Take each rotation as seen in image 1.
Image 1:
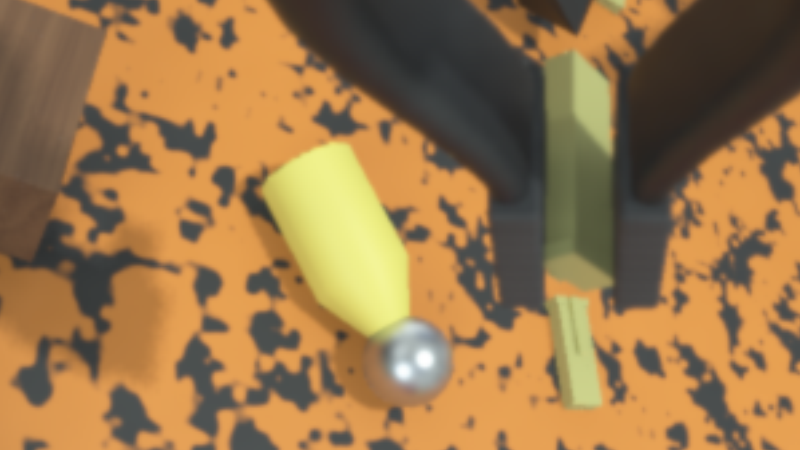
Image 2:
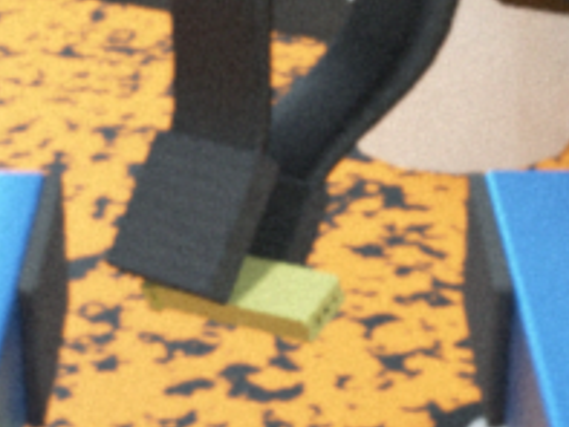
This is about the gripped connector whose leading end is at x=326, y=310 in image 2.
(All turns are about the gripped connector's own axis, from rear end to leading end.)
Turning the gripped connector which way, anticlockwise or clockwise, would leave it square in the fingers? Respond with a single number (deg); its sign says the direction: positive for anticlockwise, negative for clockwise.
-31.1
